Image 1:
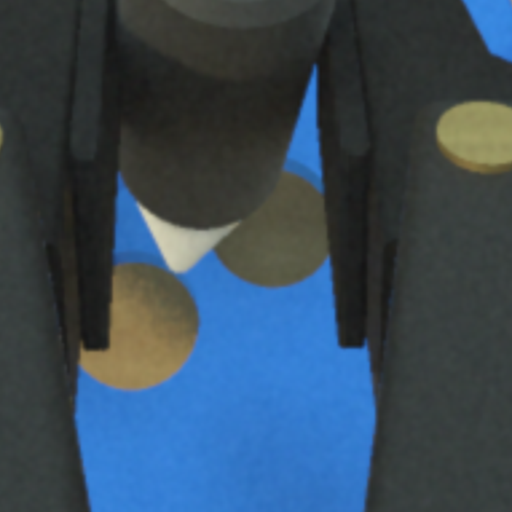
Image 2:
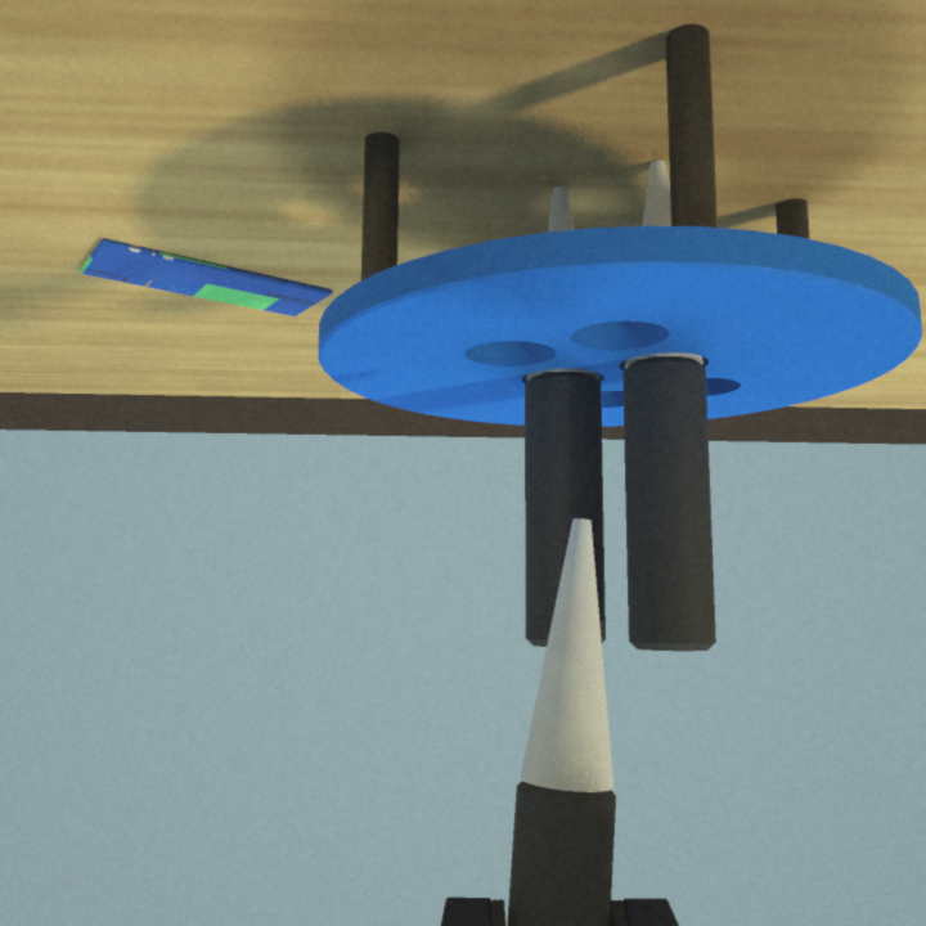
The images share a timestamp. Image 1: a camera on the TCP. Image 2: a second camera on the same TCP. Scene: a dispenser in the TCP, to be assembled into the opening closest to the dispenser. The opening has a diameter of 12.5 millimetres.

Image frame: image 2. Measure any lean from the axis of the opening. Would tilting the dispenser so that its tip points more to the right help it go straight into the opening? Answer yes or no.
no

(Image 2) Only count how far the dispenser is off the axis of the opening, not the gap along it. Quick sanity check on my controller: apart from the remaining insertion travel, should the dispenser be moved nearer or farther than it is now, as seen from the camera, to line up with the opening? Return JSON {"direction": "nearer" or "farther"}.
{"direction": "farther"}

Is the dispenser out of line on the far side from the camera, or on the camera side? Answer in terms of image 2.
On the camera side, 1.4 mm.

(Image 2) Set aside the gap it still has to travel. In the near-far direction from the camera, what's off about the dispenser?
It's too near the camera.

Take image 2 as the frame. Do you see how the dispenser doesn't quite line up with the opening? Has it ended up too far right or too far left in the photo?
It's ended up too far left.

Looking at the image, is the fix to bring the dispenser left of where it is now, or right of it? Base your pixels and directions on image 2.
The fix is to bring it right.

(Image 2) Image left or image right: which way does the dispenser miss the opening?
Image left
